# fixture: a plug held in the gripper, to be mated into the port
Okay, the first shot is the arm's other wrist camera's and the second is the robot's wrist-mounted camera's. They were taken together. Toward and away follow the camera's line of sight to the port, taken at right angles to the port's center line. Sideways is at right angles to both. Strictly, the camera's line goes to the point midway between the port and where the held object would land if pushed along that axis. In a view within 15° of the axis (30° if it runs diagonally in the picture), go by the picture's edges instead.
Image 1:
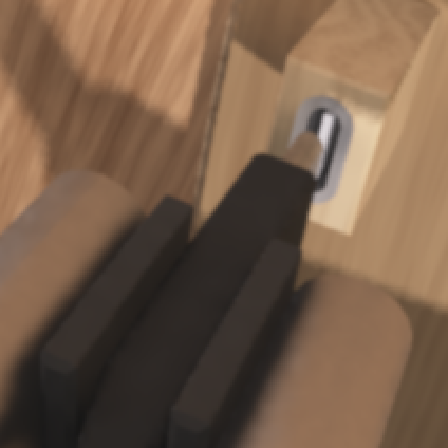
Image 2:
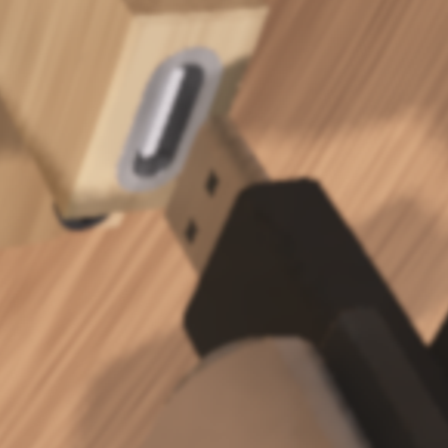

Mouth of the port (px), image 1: (317, 151)
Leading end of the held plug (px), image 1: (303, 172)
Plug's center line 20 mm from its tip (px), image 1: (215, 313)
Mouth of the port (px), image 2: (168, 121)
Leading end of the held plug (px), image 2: (196, 167)
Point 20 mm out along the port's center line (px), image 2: (315, 367)
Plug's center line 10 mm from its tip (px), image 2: (269, 288)
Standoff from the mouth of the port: 4.1 mm
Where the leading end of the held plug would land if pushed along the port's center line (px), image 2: (168, 123)
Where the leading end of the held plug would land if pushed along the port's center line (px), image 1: (317, 149)

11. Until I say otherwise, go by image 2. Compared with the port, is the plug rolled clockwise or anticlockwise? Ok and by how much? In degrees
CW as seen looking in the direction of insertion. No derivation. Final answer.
0.0 deg

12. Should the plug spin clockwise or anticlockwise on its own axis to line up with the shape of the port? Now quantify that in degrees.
0.0 deg

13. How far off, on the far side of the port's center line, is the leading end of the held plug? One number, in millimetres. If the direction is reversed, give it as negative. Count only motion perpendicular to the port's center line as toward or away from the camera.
0.1
